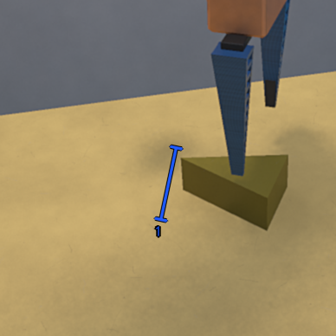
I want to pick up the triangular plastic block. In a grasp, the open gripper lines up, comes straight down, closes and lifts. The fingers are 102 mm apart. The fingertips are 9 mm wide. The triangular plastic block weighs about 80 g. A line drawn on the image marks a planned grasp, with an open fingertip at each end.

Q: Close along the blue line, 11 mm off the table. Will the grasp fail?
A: Yes
